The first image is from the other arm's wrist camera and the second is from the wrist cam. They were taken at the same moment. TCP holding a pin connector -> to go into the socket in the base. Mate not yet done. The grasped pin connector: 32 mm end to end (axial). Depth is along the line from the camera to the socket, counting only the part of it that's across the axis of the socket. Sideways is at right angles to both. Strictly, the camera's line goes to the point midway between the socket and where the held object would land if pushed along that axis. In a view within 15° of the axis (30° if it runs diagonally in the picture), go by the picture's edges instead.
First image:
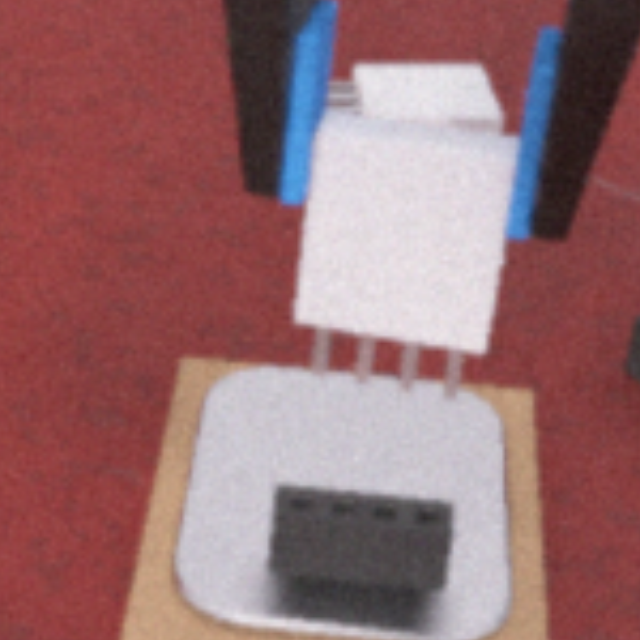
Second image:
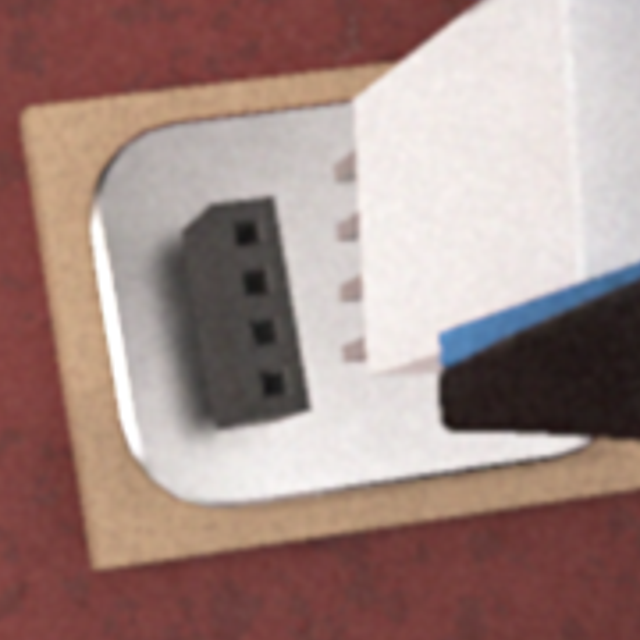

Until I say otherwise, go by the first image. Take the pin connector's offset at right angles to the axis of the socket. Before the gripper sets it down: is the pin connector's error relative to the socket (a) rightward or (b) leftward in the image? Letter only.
a

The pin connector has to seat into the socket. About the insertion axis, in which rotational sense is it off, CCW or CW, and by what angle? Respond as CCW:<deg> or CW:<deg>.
CW:7

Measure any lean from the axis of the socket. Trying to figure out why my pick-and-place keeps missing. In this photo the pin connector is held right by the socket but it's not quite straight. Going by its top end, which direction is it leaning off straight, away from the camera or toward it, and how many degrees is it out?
Away from the camera, 2°
